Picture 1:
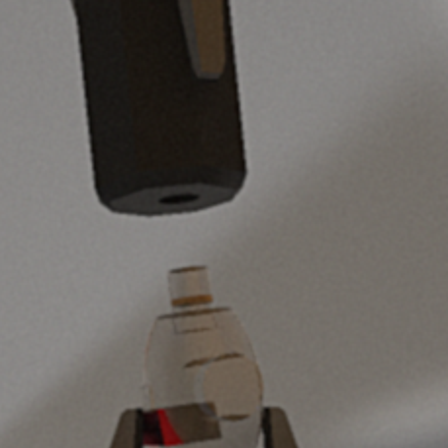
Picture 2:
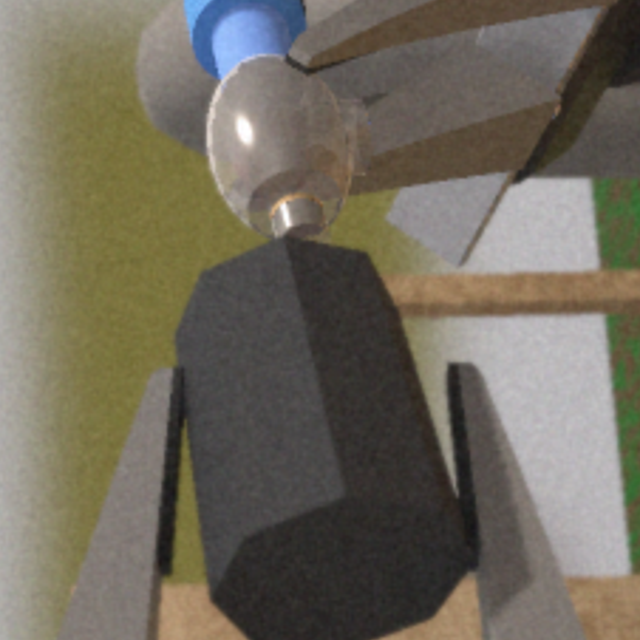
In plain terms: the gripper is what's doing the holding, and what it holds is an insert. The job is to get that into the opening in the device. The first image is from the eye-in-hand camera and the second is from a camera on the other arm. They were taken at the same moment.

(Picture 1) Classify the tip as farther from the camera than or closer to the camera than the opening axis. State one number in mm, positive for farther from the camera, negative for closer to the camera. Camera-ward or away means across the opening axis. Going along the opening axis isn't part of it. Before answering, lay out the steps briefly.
Picture 1: tip at [187, 269], opening at [179, 199]
Picture 2: tip at [304, 242], opening at [296, 303]
Let g be the gap along the axis, d the offset away from picture 1's camera, and s the offset to the right in picture 1
s ≈ 0.2 mm
In picture 1 it looks 11.8 mm out along the axis: 0.98 g + 0.22 d = 11.8
In picture 2 it looks 2.9 mm across the axis (right is positive): -0.84 d + 0.54 s = 2.9
Solving: g = 12.8 mm, d = -3.3 mm
Answer: -3.3
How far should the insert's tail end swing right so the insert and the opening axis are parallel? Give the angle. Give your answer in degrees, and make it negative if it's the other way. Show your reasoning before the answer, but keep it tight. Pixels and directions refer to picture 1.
Tip at [187, 269]
30 mm back along its center line: [209, 442]
If it were straight, that would be at [205, 442]
The difference has a component of 3.9 px right
At about 5.75 px/mm, that's 3.9 / 5.75 = 0.7 mm
Its tail end leans asin(0.7 / 30) = 1° that way, so its tip points left
Answer: -1
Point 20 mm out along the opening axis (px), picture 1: [191, 313]
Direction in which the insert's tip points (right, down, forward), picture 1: [-0.13, -0.99, -0.05]
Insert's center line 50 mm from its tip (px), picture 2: [249, 33]
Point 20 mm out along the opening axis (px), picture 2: [273, 204]
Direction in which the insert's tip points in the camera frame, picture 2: [0.17, 0.73, -0.66]
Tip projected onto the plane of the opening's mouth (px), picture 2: [321, 307]
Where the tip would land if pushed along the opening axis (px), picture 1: [179, 194]
